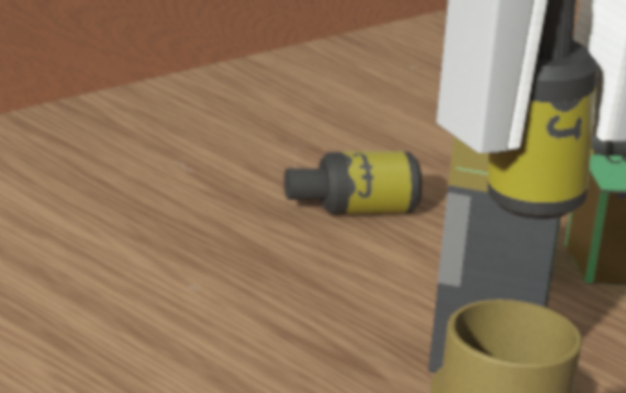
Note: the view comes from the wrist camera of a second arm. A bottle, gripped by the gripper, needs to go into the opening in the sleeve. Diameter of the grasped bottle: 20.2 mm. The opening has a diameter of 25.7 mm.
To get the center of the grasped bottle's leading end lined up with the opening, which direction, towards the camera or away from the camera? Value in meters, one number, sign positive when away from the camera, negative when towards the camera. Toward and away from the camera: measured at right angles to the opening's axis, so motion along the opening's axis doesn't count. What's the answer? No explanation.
-0.0068

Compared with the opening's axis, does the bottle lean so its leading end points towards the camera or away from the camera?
Away

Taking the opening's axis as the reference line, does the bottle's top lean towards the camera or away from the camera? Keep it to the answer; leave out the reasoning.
Towards
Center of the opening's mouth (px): (515, 331)
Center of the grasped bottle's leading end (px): (536, 201)
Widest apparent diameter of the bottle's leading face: 80 px
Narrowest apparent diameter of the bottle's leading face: 35 px
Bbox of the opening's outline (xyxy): [454, 301, 576, 362]
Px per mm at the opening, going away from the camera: 2.3
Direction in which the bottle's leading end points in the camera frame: [-0.06, 0.79, 0.61]
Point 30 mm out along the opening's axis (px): (534, 197)

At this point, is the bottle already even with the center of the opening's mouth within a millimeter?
No
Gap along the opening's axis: 0.0264 m
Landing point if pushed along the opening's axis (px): (519, 316)
